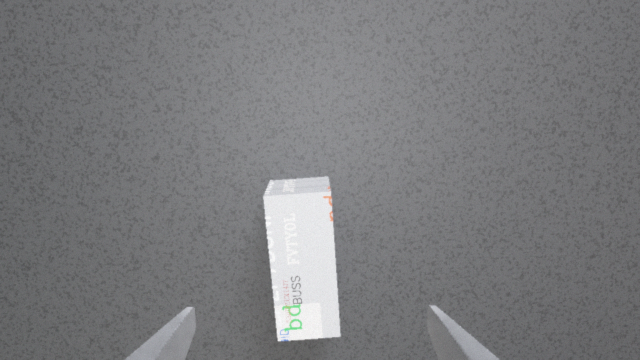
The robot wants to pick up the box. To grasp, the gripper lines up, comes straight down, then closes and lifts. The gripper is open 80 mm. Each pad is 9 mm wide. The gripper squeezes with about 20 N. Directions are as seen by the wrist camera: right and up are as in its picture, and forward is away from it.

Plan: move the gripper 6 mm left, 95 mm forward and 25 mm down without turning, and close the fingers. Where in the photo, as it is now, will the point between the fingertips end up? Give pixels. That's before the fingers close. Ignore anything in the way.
(304, 309)

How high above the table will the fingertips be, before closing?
19 mm

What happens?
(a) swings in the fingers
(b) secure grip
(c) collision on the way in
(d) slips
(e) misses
b

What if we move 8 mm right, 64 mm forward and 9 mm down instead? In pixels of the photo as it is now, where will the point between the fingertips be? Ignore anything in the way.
(329, 294)

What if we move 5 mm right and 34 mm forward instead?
(325, 291)
